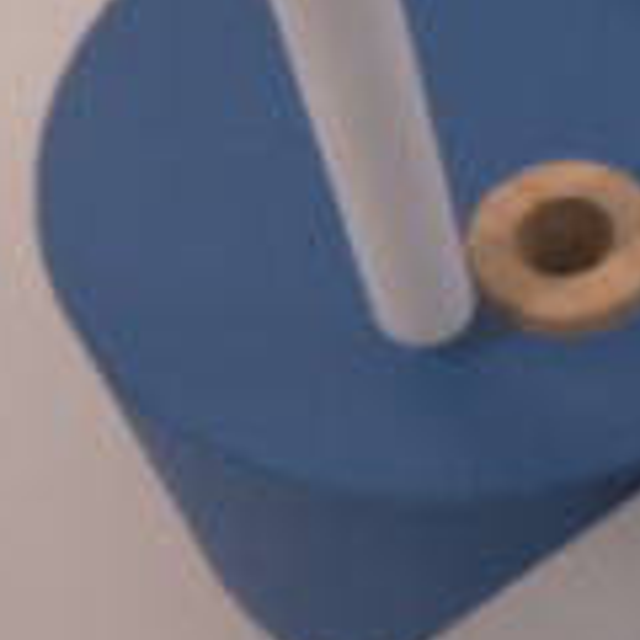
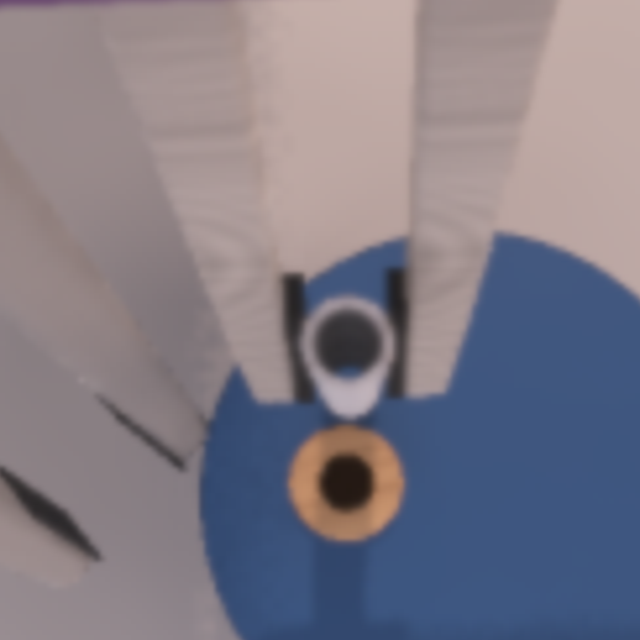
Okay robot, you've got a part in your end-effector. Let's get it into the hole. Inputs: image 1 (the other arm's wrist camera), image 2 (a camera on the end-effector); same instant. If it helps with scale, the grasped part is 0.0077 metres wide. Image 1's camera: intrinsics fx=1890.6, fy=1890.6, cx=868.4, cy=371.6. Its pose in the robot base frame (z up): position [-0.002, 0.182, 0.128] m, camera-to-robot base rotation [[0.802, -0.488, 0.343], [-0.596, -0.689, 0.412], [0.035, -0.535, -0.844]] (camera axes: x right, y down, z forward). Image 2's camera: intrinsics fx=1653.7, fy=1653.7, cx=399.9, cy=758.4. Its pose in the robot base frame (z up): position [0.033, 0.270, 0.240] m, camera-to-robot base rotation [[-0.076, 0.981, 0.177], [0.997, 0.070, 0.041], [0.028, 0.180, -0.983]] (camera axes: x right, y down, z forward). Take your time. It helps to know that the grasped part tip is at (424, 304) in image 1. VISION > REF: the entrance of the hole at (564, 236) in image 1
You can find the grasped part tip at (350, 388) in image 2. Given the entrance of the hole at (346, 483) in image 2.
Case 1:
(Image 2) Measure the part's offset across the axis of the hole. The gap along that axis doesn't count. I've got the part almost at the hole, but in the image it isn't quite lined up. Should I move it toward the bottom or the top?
bottom

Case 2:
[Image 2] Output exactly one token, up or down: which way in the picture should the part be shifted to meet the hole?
down

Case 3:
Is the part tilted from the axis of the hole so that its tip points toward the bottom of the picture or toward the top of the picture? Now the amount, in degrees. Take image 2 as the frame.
0 degrees
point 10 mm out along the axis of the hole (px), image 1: (552, 160)
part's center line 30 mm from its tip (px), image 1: (351, 49)
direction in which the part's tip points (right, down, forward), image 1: [-0.03, 0.54, 0.84]
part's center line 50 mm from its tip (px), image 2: (349, 370)
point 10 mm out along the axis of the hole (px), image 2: (346, 484)
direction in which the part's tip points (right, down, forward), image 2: [-0.03, -0.18, 0.98]
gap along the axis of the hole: 1 mm
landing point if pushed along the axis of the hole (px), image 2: (350, 389)
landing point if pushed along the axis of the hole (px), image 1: (427, 314)
